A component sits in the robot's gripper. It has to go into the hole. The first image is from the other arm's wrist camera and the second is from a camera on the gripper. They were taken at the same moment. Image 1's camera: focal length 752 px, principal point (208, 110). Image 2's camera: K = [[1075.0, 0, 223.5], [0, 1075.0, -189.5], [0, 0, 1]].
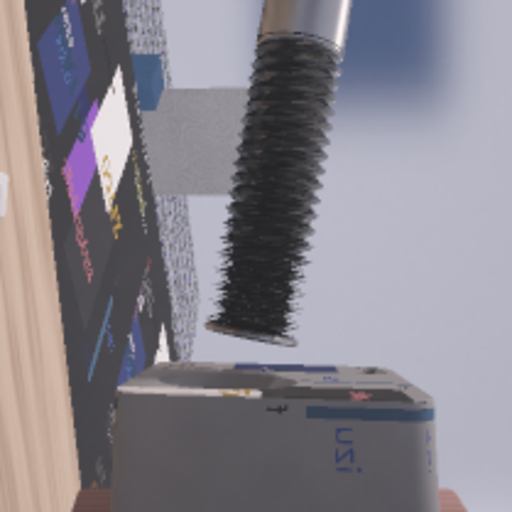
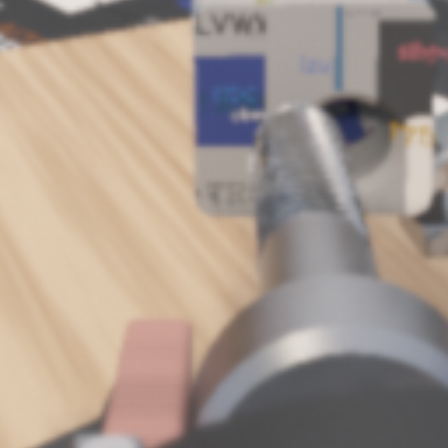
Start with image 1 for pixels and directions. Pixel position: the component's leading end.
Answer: (250, 337)

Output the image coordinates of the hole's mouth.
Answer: (227, 380)

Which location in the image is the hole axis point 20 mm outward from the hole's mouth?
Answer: (229, 242)

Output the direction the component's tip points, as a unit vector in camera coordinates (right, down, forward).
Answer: [-0.19, 0.95, -0.23]

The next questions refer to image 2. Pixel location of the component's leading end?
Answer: (298, 145)

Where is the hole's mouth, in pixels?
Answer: (348, 145)

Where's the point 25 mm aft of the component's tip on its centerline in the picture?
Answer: (306, 199)

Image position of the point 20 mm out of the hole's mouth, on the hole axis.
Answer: (362, 205)

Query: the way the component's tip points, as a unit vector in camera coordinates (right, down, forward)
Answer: [0.02, -0.02, 1.00]

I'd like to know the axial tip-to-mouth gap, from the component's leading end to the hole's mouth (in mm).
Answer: 6

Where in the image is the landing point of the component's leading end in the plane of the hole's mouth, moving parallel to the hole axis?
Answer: (296, 130)

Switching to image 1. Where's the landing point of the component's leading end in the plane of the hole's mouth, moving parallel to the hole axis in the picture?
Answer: (250, 374)

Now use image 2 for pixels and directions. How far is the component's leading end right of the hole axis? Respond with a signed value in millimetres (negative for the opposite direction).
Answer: -9

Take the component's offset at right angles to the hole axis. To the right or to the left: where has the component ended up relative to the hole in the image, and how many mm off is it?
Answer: To the left, 9 mm

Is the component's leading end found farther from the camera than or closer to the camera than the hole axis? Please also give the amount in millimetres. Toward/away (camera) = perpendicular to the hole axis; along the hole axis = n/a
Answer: 5 mm closer

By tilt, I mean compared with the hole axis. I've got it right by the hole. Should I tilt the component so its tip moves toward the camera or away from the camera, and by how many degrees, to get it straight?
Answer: Tip toward the camera, 9.8°

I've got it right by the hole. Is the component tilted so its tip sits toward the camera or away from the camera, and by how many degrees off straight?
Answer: Tip away from the camera, 9.8°

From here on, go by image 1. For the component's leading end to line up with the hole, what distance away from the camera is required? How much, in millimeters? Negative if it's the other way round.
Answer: -9

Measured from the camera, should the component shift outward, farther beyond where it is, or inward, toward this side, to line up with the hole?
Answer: Inward
